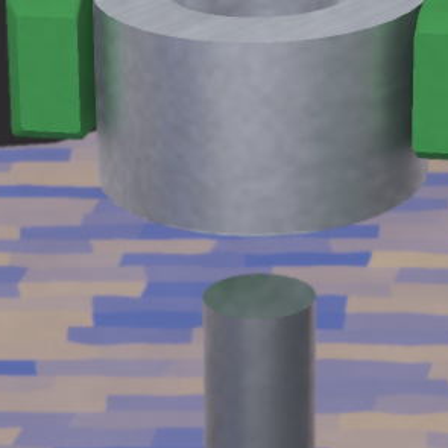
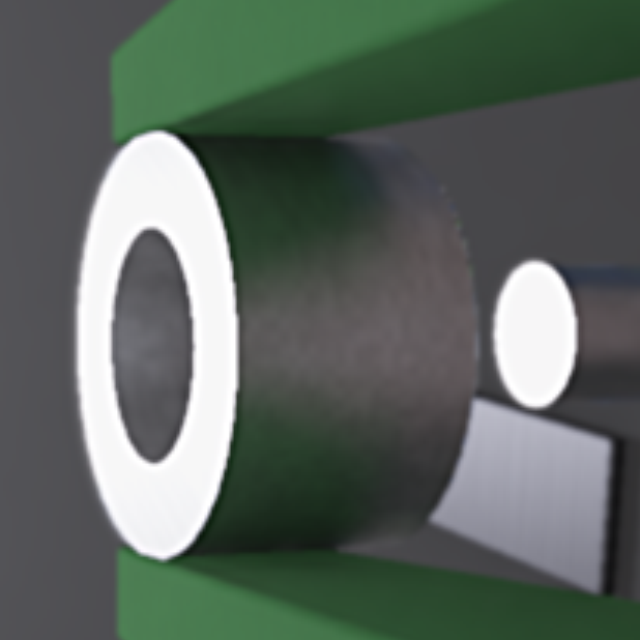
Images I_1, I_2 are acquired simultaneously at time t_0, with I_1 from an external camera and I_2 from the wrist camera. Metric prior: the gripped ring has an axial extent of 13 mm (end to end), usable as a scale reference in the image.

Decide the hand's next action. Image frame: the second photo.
It's lined up and straight, so guide it straight on.
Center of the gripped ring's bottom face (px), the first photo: [261, 173]
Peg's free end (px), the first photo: [259, 296]
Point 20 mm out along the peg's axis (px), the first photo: [257, 11]
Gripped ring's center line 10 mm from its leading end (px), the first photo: [261, 28]
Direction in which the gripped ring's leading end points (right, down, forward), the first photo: [0.06, 0.88, 0.47]
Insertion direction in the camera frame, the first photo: [0.06, 0.88, 0.47]
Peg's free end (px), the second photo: [534, 334]
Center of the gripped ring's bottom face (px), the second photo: [376, 342]
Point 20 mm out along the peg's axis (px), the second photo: [192, 337]
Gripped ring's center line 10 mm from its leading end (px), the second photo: [202, 344]
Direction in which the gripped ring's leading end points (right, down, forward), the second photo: [0.95, -0.01, 0.32]
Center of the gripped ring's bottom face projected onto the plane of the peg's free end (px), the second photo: [526, 341]
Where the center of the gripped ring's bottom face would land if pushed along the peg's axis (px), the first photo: [262, 300]
